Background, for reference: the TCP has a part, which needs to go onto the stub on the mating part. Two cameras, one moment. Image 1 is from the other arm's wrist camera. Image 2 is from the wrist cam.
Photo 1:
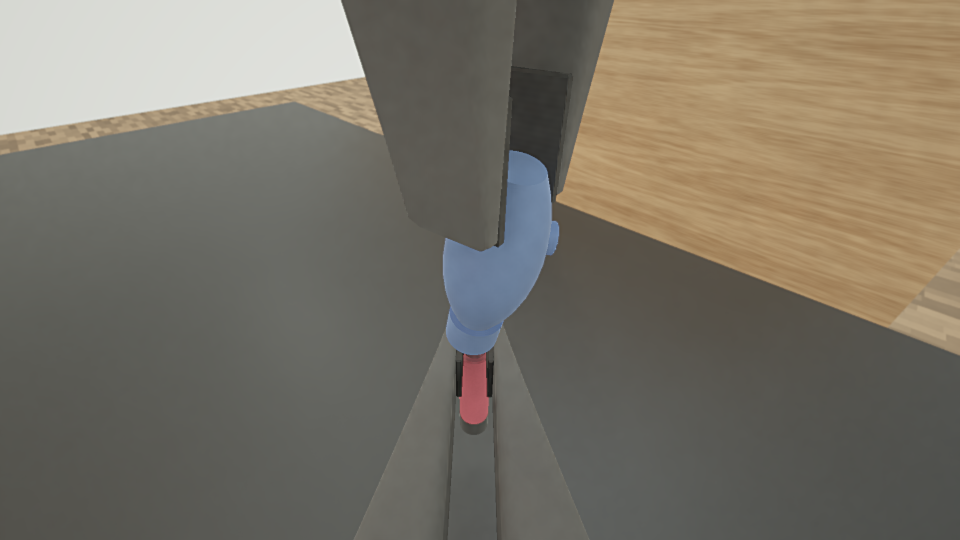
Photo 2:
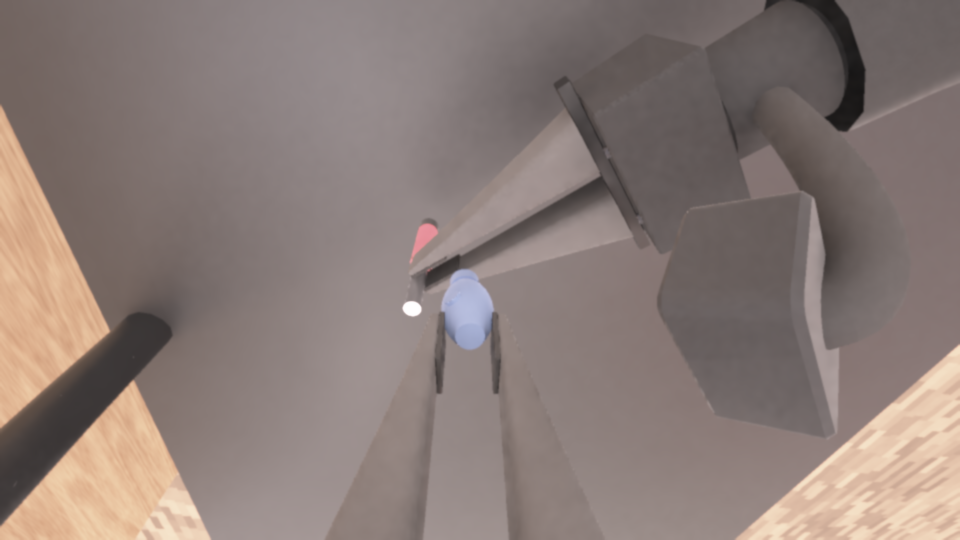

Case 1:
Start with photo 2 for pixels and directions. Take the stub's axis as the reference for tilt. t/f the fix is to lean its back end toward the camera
false
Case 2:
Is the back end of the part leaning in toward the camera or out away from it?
toward
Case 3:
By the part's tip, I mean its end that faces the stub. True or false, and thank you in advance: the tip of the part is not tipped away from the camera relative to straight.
False
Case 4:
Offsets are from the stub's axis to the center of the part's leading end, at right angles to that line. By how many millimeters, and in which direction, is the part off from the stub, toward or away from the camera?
20.5 mm toward the camera
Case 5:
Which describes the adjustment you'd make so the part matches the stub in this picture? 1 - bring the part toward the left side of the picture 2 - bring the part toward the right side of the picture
1
